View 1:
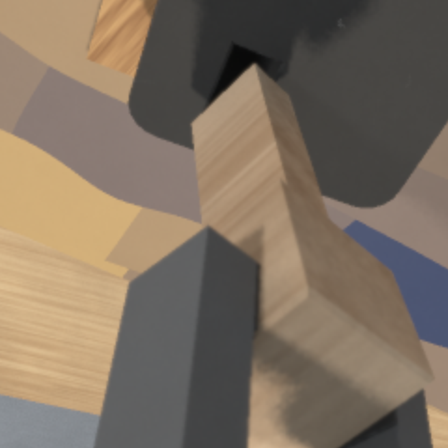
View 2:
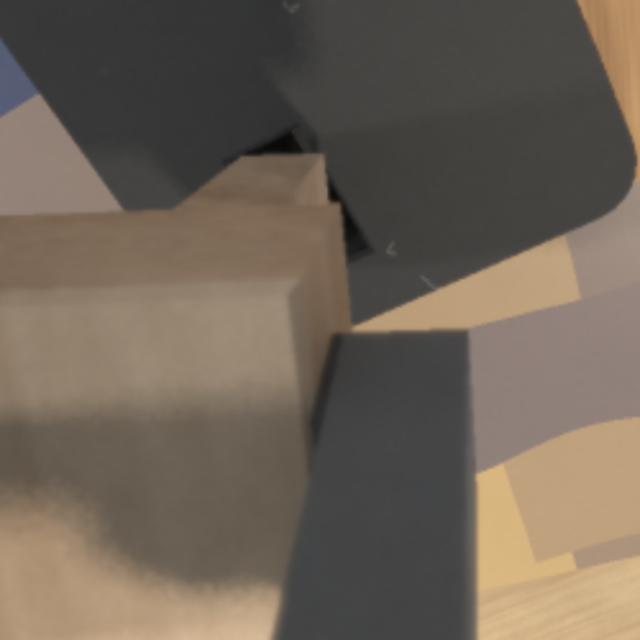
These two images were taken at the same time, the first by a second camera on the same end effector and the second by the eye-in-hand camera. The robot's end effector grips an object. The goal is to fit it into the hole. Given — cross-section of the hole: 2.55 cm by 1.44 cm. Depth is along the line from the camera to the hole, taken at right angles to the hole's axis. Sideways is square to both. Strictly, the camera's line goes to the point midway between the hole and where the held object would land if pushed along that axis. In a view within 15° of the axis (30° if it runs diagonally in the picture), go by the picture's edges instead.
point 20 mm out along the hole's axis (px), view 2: [282, 250]
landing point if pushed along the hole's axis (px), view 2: [299, 206]

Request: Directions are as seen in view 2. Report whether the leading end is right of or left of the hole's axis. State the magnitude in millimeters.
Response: 0 mm
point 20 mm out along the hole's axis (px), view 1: [238, 130]
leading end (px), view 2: [291, 226]
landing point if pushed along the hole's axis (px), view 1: [242, 90]
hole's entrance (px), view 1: [241, 91]
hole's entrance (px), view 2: [300, 207]
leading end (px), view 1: [240, 109]
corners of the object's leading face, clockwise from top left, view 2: [242, 156], [323, 153], [337, 293], [260, 296]

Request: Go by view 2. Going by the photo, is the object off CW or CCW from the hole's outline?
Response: It's off 24° CW.

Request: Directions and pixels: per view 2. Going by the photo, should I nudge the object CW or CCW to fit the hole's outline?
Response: Nudge it 24° CCW.
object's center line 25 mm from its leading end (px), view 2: [268, 260]

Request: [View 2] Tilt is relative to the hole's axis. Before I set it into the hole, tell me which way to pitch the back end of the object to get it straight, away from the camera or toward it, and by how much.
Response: Away from the camera by 10°
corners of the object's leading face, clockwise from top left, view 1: [191, 123], [254, 63], [288, 95], [227, 152]
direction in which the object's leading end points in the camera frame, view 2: [-0.09, -0.37, 0.92]
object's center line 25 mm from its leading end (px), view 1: [249, 154]

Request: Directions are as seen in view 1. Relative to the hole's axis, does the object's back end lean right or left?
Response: right

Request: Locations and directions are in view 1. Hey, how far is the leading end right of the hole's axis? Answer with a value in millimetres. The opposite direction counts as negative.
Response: 0
